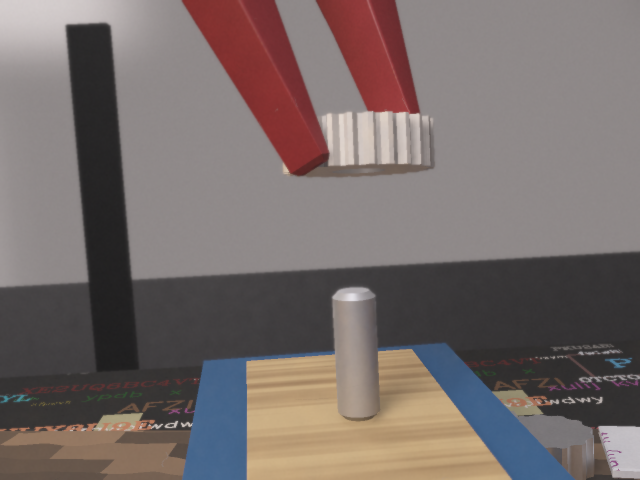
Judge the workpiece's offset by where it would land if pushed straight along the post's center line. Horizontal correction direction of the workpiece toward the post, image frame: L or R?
L

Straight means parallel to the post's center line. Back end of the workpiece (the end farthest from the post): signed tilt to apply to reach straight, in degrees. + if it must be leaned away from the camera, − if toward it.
-8°

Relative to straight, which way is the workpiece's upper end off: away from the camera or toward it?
Its upper end is off away from the camera.

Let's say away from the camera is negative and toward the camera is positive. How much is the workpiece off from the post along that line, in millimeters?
-4.5 mm

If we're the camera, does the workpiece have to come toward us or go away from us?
toward us

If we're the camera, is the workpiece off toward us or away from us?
away from us
